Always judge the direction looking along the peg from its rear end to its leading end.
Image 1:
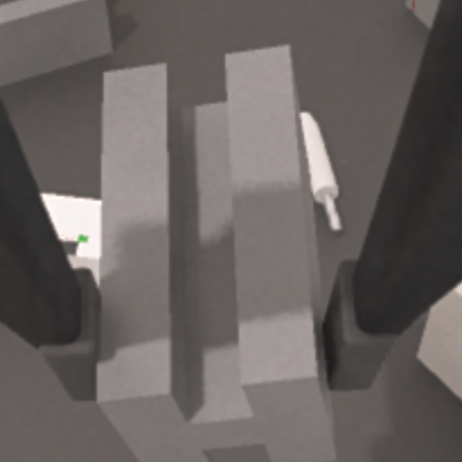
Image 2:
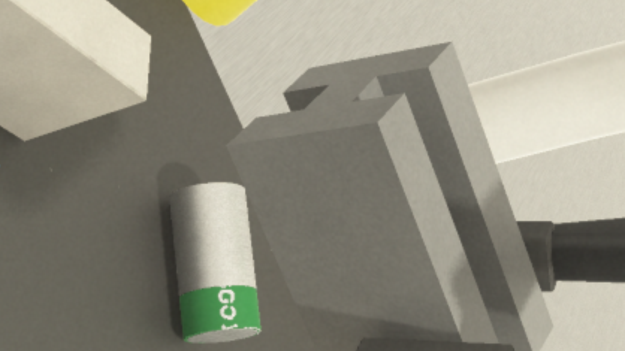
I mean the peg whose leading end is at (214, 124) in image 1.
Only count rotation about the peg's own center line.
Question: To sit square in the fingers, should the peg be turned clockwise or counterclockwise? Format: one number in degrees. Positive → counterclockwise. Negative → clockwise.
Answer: -10
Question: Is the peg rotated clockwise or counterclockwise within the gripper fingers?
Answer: counterclockwise
